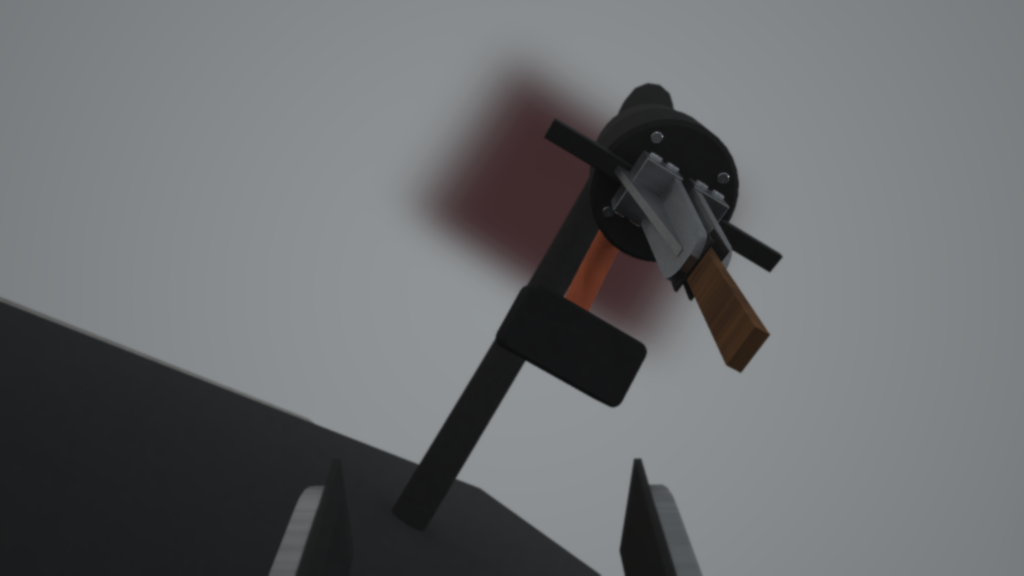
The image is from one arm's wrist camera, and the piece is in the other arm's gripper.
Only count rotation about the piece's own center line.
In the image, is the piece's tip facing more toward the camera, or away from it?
Toward

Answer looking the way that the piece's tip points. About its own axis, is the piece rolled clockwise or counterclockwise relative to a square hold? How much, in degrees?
2.5° clockwise

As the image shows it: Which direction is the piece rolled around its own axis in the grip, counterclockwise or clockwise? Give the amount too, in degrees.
2.5° counterclockwise

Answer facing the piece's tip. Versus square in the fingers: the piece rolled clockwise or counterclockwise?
Counterclockwise
